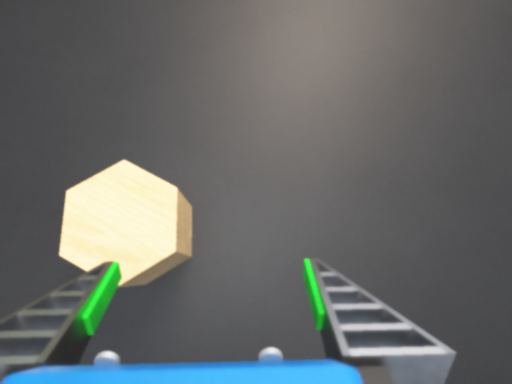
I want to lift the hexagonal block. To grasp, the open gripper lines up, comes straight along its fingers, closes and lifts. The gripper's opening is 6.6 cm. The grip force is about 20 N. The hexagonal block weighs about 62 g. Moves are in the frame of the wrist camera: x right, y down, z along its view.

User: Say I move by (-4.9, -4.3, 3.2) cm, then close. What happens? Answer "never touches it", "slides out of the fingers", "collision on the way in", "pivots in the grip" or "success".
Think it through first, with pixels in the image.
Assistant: Open fingertips: (44, 159) and (188, 158)
Their height above the table: 5.2 cm
Way in: clear.
Between the pads: nothing. They close 0.7 cm short of it.
Answer: never touches it

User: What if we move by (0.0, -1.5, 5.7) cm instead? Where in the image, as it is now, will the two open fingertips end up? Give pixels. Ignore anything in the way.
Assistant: (165, 215) and (288, 214)

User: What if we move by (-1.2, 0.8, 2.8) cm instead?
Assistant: (120, 271) and (268, 269)
